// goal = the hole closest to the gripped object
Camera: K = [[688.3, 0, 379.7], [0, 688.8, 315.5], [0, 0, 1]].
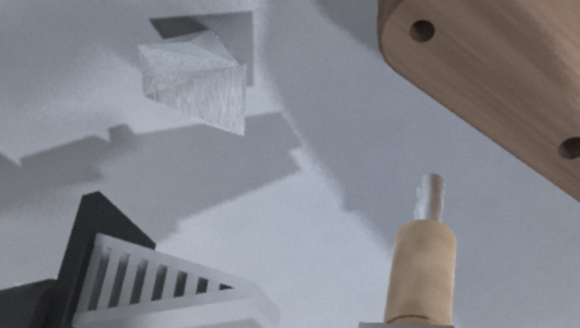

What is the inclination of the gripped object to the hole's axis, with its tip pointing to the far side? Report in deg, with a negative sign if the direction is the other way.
4
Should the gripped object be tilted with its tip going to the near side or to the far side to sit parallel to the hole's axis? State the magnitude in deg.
4° to the near side
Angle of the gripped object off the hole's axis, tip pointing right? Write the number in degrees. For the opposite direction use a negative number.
6
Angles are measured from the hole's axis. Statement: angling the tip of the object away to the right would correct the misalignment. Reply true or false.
false
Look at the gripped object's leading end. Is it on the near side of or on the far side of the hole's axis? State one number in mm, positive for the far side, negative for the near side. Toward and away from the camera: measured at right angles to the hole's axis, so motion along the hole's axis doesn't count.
1
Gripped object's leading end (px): [431, 182]
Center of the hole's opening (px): [422, 31]
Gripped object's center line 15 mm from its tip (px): [424, 249]
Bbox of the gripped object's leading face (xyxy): [418, 172, 444, 192]
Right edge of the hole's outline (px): [434, 30]
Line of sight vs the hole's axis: 35°
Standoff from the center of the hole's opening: 39 mm
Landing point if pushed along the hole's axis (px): [423, 35]
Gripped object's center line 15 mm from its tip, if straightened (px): [435, 254]
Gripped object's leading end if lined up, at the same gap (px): [429, 178]
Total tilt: 8°
